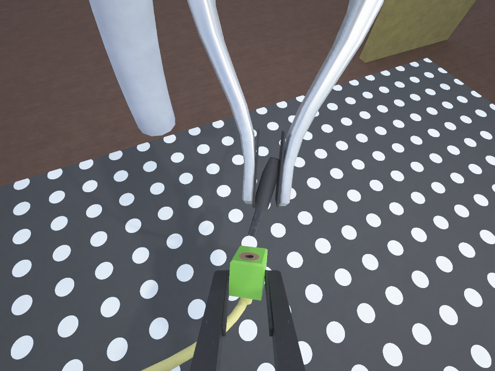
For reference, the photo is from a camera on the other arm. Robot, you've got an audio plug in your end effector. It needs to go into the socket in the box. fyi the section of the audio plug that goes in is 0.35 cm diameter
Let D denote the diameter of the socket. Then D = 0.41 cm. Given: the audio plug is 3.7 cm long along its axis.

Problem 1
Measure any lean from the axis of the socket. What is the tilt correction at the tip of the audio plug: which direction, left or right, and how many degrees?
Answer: Right, 13°

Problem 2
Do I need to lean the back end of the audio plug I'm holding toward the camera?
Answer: No.

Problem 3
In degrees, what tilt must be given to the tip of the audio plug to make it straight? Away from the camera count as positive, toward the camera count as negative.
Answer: -10°

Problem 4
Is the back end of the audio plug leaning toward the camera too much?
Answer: Yes

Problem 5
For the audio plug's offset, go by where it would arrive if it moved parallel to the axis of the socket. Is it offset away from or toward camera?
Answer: Away

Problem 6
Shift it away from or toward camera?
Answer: Toward
